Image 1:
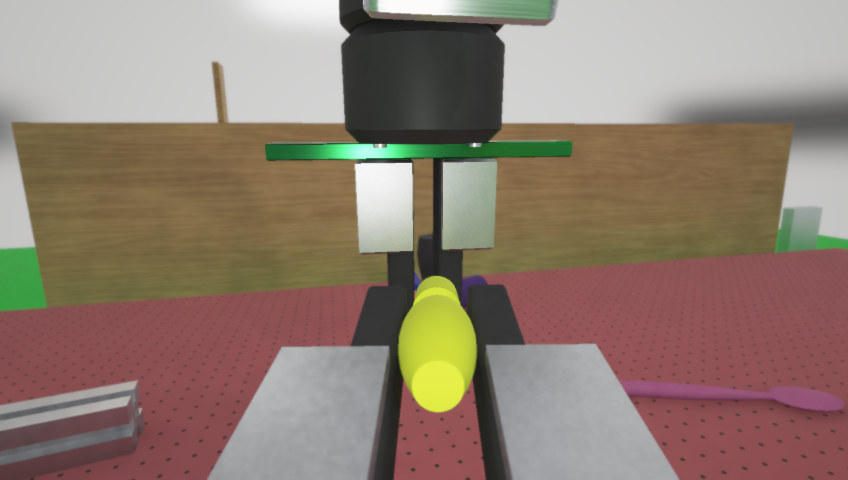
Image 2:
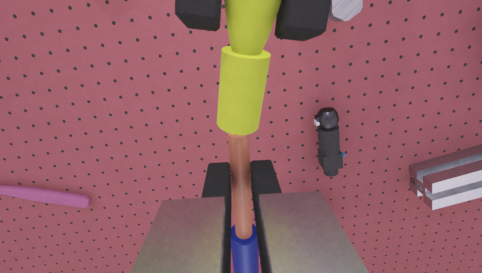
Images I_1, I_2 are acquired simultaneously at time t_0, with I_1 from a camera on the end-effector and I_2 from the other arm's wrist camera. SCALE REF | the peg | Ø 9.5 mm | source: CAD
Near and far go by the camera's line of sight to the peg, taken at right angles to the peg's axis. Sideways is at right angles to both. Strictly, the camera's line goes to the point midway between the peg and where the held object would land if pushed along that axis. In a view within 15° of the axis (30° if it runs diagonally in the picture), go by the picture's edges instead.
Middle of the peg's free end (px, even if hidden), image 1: (431, 339)
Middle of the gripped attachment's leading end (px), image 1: (436, 296)
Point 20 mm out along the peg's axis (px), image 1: (440, 359)
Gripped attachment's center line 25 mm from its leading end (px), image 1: (436, 312)
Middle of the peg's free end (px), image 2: (238, 132)
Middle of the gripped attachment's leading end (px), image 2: (237, 124)
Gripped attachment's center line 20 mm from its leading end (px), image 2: (244, 65)
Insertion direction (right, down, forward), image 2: [0.04, 0.87, 0.50]
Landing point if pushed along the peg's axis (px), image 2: (239, 158)
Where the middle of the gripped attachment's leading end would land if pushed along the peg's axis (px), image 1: (430, 287)

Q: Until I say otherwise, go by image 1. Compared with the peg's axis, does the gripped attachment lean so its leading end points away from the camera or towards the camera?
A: Away

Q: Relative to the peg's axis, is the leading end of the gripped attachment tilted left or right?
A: Right

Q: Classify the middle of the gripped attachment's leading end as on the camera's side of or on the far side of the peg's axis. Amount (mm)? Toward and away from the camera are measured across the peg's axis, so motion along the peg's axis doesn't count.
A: 17.9 mm to the camera's side

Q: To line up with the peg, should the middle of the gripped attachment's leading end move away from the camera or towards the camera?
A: Away
